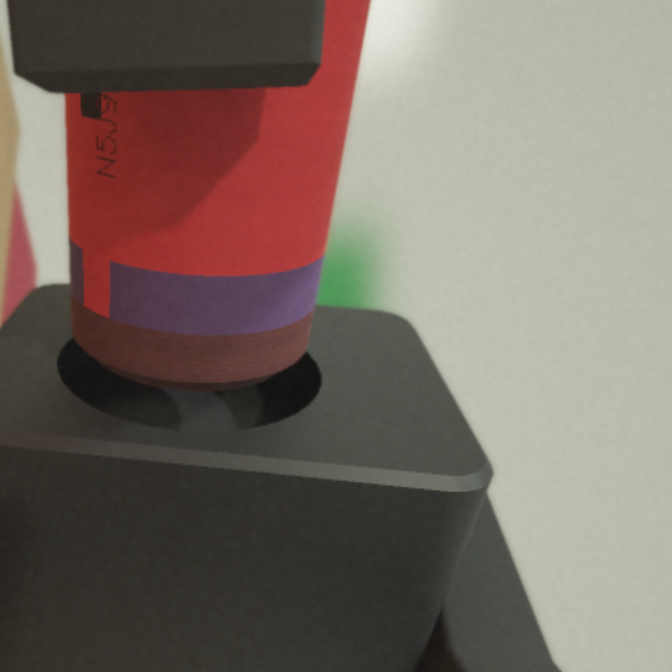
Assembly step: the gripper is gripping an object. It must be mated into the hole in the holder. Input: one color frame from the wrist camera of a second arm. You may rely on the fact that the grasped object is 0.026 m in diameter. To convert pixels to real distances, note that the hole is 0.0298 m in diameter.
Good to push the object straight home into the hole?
Yes. It's lined up and straight, so push it straight in.
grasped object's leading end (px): (188, 344)
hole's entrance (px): (189, 362)
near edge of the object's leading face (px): (184, 390)
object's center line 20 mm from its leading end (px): (202, 153)
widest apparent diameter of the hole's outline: 265 px
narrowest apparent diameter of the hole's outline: 117 px
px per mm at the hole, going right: 8.8
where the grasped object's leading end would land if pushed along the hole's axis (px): (186, 361)
